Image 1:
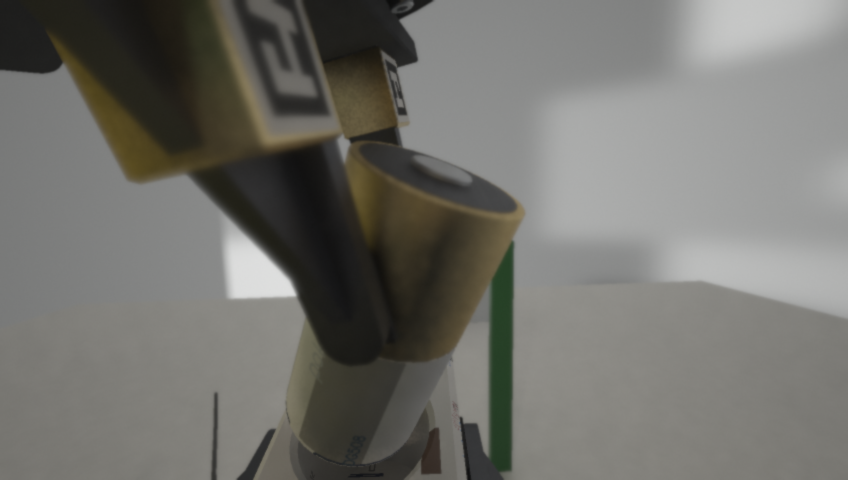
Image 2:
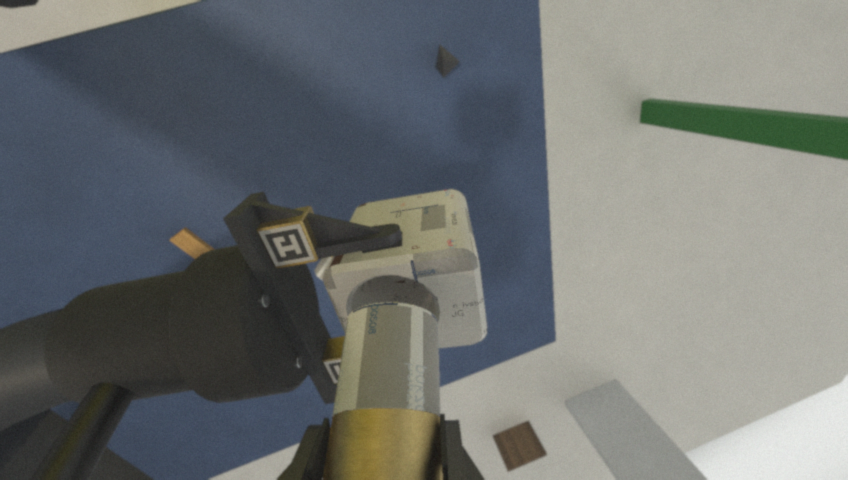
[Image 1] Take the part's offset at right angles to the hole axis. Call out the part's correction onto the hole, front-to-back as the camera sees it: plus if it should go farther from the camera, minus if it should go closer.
-1.8 mm

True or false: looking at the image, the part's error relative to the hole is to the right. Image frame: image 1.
False

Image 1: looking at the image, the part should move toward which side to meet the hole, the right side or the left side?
the right side

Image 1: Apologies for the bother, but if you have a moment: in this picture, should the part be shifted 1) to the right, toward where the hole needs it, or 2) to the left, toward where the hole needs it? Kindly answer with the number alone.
1

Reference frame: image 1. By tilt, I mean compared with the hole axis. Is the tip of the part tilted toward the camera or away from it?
away

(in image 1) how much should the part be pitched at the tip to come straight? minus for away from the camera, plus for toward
+9.2°

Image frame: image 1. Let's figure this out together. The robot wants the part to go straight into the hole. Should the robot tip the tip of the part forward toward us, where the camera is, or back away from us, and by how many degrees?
Forward toward us, 9.2 degrees.

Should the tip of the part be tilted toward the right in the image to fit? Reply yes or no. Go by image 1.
yes

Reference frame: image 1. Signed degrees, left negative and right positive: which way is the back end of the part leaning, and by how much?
+19.9°
